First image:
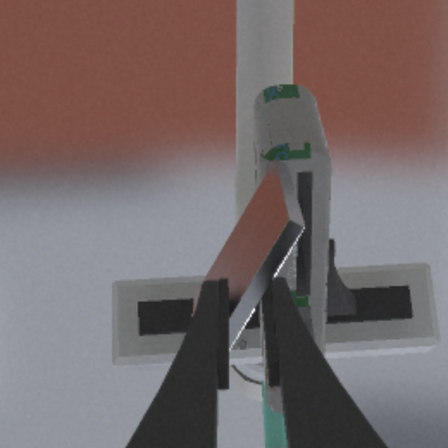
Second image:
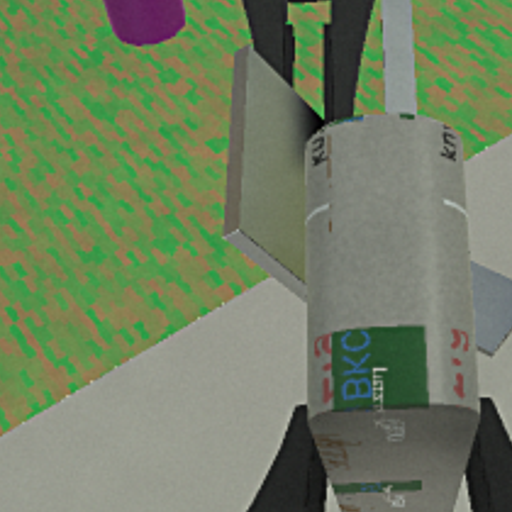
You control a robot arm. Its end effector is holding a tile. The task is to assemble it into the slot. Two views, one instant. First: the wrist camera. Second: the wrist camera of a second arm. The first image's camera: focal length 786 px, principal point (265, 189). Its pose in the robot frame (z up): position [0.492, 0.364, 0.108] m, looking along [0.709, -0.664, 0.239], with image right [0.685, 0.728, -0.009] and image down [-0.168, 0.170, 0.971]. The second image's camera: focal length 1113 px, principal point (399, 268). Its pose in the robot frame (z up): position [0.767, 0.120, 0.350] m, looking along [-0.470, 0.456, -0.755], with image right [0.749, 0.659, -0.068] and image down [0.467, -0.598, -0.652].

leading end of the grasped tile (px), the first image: (240, 231)
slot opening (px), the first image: (304, 237)
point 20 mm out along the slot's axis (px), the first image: (311, 280)
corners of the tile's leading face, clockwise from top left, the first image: (275, 158), (287, 164), (206, 301), (194, 295)
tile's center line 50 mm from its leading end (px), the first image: (242, 303)
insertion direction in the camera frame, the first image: [-0.07, -0.56, 0.82]
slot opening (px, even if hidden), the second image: (402, 313)
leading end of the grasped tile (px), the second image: (305, 294)
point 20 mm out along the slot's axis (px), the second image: (398, 219)
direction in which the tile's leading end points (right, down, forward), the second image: [0.05, 0.78, -0.62]
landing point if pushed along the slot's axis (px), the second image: (306, 332)
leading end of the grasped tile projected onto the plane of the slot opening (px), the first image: (238, 214)

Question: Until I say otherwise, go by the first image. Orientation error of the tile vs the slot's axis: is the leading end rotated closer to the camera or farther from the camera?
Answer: farther

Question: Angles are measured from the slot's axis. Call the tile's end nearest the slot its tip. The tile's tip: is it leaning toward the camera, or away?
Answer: away

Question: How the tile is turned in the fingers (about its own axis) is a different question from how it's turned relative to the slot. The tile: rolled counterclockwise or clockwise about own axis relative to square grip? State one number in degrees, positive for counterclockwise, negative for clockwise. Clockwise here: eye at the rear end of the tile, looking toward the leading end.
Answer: -32

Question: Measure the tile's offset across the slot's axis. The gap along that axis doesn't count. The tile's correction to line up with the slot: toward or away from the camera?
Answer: Away

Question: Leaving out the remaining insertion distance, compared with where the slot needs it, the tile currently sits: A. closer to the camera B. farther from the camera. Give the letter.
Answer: A

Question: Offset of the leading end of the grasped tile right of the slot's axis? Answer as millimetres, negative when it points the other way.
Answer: -18.8

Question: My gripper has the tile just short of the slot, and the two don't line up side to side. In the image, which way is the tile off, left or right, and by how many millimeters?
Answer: Left, 18.8 mm

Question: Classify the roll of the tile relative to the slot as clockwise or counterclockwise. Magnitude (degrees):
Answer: clockwise, 32 deg
